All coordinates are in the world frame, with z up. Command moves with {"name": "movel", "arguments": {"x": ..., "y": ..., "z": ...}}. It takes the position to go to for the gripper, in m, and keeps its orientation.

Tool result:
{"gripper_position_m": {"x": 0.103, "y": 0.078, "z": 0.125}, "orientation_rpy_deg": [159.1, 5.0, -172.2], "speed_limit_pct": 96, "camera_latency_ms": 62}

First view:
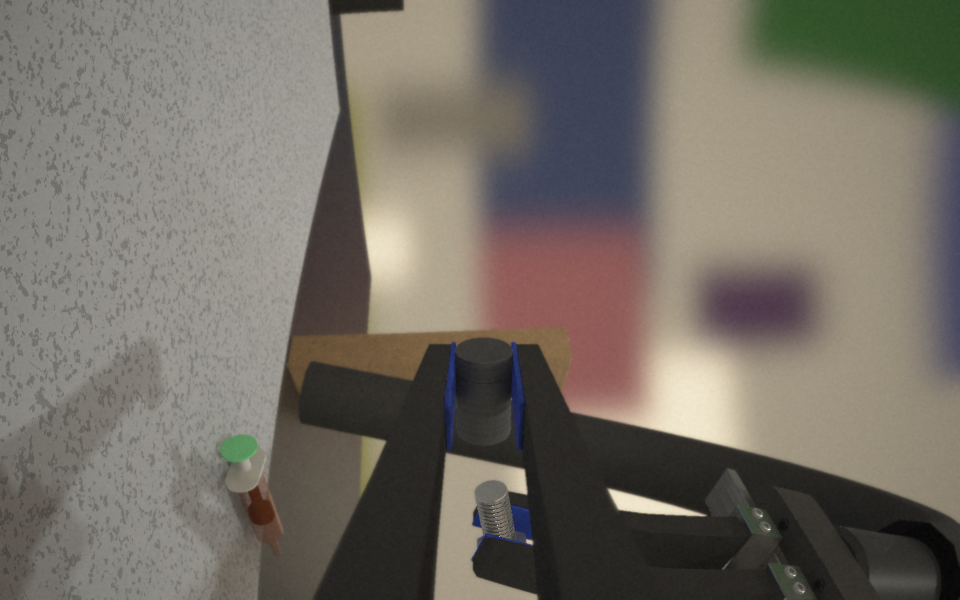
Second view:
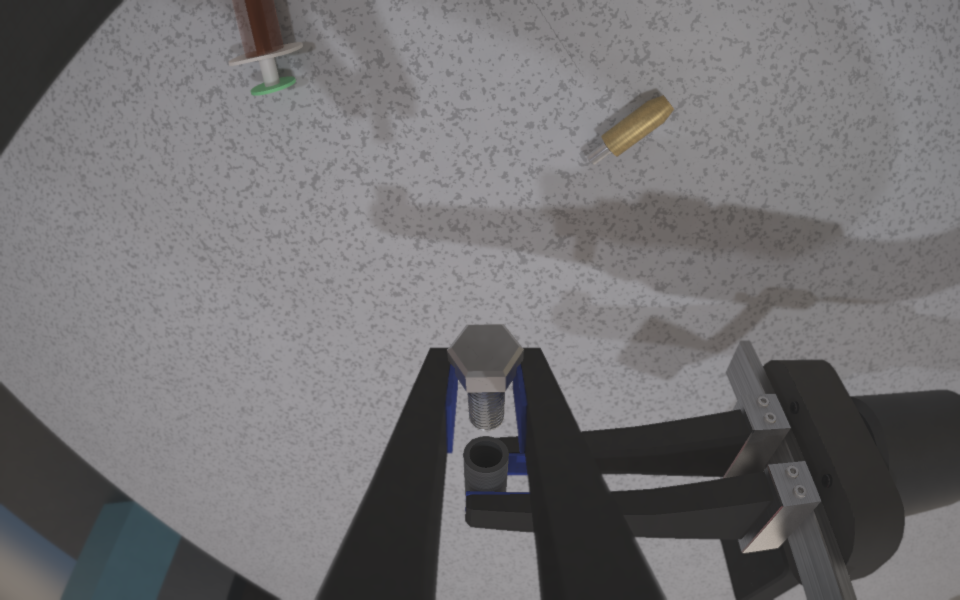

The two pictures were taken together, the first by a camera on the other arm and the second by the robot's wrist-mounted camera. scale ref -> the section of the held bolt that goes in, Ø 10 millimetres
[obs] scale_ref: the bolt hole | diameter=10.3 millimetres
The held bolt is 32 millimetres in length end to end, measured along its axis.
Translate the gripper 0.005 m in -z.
{"name": "movel", "arguments": {"x": 0.103, "y": 0.078, "z": 0.120}}
